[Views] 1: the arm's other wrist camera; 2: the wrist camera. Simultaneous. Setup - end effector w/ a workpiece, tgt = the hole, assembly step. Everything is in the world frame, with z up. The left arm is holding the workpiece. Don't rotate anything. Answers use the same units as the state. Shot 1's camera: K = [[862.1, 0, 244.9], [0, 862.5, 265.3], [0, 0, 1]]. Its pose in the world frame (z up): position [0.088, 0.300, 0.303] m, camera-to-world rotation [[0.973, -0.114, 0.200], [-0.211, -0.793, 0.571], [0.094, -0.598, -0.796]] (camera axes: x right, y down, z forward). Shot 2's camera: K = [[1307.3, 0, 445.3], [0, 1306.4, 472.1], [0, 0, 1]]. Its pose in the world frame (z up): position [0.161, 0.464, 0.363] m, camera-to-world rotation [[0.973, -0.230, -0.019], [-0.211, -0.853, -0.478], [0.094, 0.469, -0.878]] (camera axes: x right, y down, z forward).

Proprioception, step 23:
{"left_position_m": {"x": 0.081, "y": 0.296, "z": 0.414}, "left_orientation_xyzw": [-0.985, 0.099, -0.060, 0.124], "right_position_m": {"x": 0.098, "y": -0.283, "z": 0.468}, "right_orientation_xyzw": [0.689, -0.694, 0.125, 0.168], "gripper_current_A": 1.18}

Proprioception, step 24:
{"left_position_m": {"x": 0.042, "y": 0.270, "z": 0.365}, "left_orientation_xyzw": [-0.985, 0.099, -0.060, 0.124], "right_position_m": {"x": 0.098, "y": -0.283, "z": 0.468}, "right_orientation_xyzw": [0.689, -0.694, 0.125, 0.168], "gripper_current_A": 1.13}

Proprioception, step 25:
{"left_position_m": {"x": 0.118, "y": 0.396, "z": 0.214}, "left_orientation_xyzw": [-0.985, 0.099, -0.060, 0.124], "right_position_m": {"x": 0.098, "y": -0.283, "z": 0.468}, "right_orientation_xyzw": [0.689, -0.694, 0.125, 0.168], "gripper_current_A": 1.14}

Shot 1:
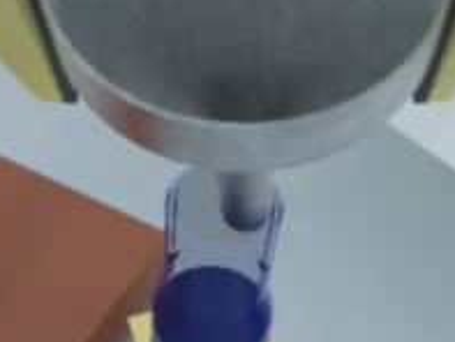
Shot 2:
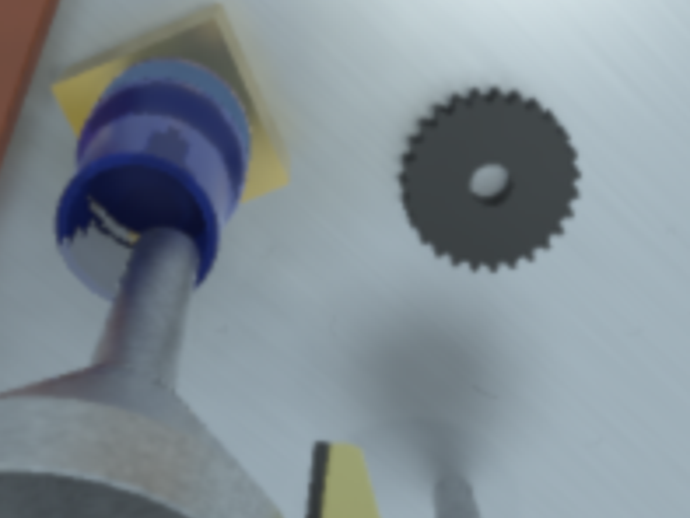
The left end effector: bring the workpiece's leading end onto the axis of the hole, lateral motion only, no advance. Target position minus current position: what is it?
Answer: {"x": -0.003, "y": 0.004, "z": 0.000}
